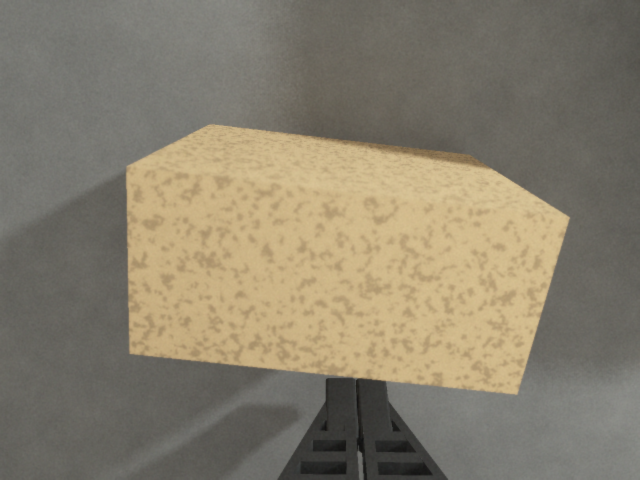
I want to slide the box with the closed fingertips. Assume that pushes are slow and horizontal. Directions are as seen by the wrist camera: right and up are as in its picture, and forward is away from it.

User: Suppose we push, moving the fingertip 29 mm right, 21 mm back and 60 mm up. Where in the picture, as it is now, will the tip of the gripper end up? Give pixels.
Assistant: (462, 196)

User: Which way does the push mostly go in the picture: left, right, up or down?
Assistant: up

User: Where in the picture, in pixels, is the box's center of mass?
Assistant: (334, 233)

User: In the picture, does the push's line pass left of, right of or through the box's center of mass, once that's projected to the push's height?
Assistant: Right of it

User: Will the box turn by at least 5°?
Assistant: Yes.

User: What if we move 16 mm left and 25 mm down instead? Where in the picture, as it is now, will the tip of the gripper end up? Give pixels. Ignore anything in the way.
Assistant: (305, 463)
